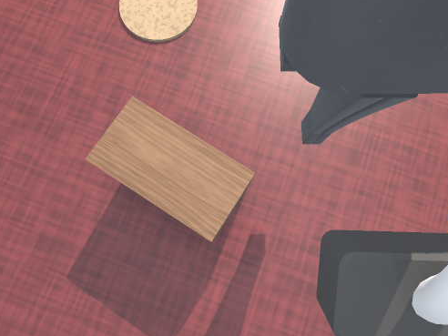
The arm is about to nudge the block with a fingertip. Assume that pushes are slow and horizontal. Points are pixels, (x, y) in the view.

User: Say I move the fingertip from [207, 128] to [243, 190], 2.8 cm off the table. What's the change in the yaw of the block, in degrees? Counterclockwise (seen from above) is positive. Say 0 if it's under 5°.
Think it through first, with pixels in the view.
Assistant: In the view, it goes mostly down.
The center of mass is at [178, 176]. Projected to the push's height, it's at [181, 179].
The push's line passes right of the center of mass.
Pushing down, right of the center of mass, turns it clockwise.
Answer: -16
